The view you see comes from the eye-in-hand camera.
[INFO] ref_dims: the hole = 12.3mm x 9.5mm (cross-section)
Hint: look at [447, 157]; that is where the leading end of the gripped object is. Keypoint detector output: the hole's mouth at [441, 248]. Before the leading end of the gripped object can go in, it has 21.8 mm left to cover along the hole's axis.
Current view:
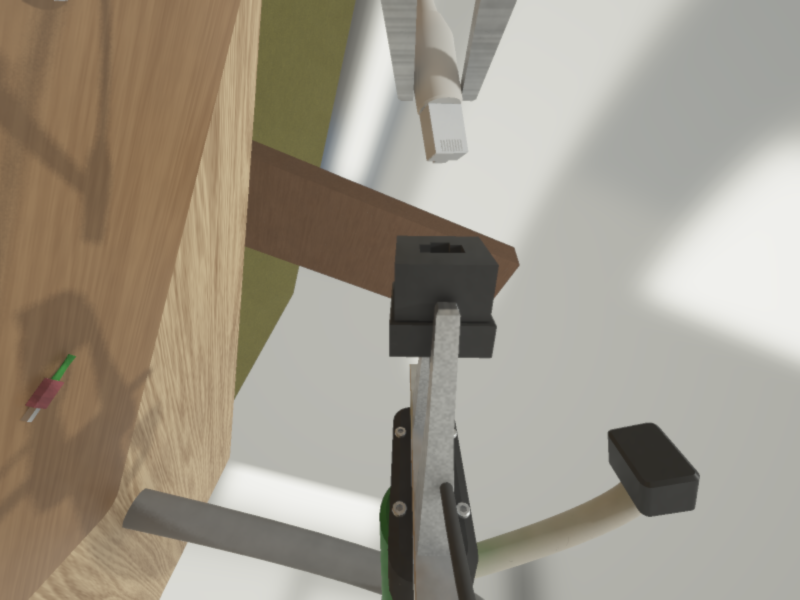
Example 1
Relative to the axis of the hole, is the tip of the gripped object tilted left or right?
Right
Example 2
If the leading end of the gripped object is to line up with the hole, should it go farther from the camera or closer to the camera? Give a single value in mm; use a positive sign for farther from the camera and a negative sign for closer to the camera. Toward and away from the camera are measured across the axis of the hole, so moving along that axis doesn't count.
-26.1
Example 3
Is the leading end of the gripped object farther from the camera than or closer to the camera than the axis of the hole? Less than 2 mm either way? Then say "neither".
Farther
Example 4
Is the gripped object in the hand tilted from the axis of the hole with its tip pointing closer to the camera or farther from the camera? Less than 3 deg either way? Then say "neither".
Closer
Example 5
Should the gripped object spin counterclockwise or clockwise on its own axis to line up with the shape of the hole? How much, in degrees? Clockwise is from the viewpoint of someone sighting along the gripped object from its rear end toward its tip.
24 deg clockwise
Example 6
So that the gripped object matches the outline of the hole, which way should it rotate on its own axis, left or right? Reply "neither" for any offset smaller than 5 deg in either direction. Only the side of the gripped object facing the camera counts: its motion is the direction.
Left
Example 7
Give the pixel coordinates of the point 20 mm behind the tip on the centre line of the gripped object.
[437, 92]
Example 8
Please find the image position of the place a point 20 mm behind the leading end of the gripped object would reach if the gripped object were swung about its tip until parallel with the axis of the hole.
[452, 82]
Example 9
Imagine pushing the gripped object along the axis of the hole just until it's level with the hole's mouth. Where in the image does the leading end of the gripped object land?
[442, 225]
